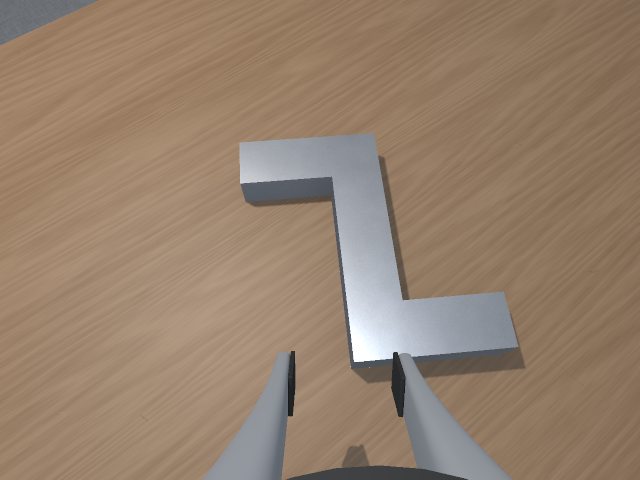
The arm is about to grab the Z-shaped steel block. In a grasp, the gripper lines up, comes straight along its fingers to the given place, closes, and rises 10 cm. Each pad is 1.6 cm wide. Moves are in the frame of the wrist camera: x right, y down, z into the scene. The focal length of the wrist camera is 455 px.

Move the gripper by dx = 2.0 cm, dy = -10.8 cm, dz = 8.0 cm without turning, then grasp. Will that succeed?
No.

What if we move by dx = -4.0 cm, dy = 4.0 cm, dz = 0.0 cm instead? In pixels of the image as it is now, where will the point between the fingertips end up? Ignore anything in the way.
(240, 473)

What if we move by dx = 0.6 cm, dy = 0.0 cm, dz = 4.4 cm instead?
(352, 343)

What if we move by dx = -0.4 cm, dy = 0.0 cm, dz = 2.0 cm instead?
(331, 356)

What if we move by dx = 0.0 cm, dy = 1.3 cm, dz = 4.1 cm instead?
(339, 372)

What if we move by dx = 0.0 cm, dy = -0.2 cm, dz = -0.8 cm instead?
(344, 371)

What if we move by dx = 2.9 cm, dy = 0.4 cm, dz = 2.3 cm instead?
(407, 363)

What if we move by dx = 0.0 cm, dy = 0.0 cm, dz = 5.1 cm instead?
(338, 340)

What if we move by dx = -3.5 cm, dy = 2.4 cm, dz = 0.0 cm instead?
(253, 433)
